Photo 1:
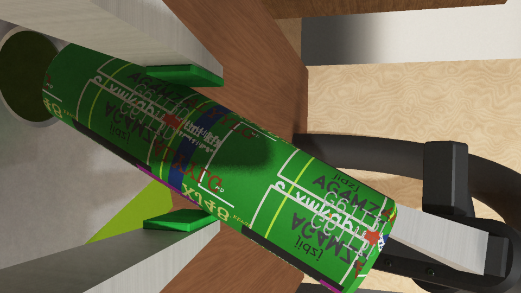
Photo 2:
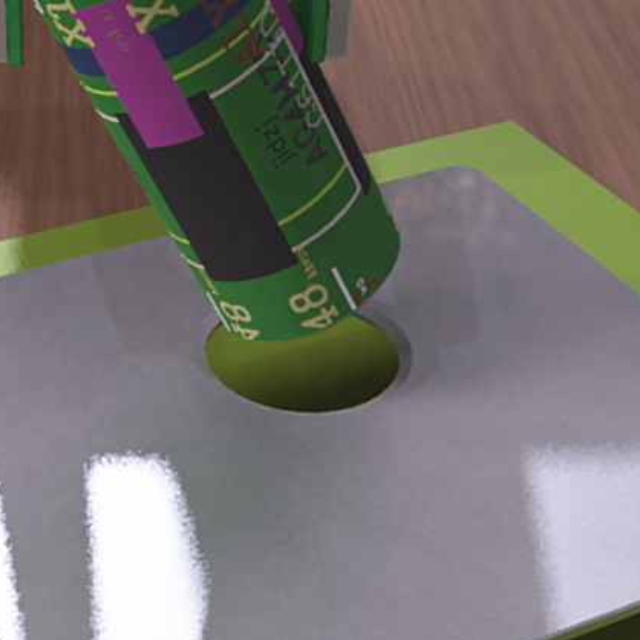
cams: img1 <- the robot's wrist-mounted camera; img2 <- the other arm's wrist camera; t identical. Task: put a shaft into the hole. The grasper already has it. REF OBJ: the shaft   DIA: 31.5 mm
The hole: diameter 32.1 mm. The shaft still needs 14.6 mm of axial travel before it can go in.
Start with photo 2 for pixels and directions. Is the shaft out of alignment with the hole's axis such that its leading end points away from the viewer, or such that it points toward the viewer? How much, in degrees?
6 degrees away
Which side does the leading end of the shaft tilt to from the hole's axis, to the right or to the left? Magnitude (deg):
27 degrees right
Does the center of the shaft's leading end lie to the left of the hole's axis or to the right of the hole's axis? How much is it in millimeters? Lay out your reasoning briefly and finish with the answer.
Leading end at (312, 280), hole at (302, 348)
Gap along the axis ≈ 14.6 mm
Pushed straight in, it lands at (304, 354)
Its miss has a component of 2.9 px to the right
Scale that way ≈ 6.1 px/mm
Offset = 2.9 / 6.1 = 0.5 mm
So: 0.5 mm right
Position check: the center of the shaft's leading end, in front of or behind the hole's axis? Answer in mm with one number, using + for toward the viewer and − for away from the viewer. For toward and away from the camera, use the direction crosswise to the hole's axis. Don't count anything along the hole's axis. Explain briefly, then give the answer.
Photo 2: leading end at (312, 280), hole at (302, 348)
Photo 1: leading end at (76, 76), hole at (38, 77)
Let g be the gap along the axis, d the offset away from photo 2's camera, and s the offset to the right in photo 2
s ≈ 0.5 mm
In photo 2 it looks 10.9 mm out along the axis: 0.82 g + 0.58 d = 10.9
In photo 1 it looks 11.9 mm out along the axis: 0.73 g - 0.63 d + 0.26 s = 11.9
Solving: g = 14.6 mm, d = -1.8 mm
So: 1.8
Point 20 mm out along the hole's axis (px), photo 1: (86, 75)
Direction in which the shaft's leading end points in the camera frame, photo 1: [-0.85, -0.48, 0.23]
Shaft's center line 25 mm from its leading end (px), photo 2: (247, 159)
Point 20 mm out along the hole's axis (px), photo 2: (312, 245)
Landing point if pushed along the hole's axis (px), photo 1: (42, 77)
